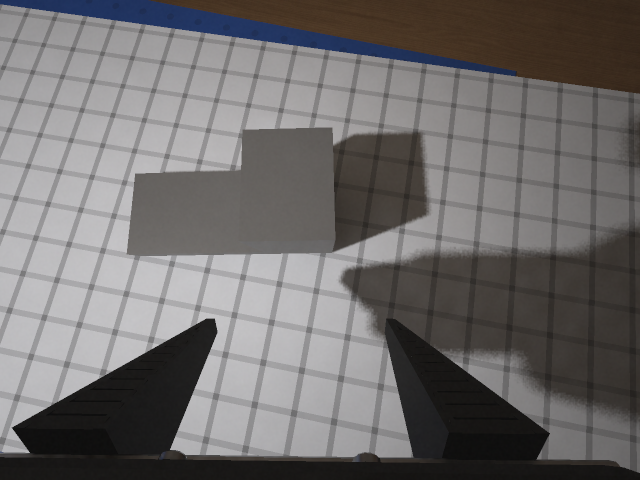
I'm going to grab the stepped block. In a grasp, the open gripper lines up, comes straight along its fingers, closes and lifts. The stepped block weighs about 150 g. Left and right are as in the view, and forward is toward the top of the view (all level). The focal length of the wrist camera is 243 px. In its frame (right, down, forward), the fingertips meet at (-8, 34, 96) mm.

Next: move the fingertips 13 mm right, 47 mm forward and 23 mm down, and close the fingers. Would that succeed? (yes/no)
no
